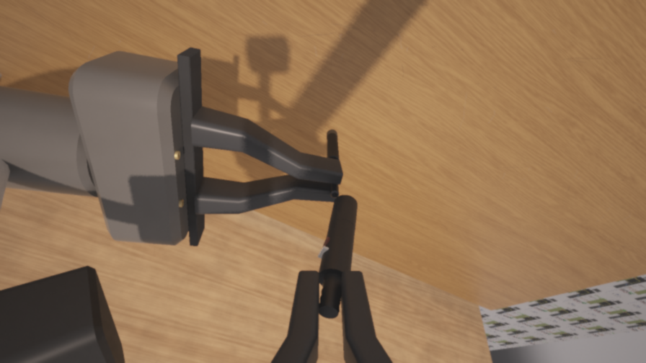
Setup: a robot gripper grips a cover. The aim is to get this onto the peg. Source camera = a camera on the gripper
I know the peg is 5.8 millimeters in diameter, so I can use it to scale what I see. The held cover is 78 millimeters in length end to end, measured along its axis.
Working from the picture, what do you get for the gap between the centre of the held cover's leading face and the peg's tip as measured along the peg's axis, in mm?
1.6 mm
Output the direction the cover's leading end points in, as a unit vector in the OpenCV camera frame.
[0.17, -0.53, 0.83]
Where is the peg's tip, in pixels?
(334, 195)
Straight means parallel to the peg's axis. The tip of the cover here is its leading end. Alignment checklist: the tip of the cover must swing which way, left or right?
left
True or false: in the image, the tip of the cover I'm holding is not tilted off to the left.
True
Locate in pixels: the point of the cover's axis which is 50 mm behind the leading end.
(336, 262)
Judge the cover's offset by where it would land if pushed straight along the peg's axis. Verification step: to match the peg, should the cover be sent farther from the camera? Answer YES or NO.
NO
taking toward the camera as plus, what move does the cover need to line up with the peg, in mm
+6.9 mm
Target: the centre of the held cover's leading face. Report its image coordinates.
(345, 204)
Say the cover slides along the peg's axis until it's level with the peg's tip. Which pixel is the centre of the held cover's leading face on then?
(345, 202)
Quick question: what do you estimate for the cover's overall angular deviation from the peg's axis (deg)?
8.8°
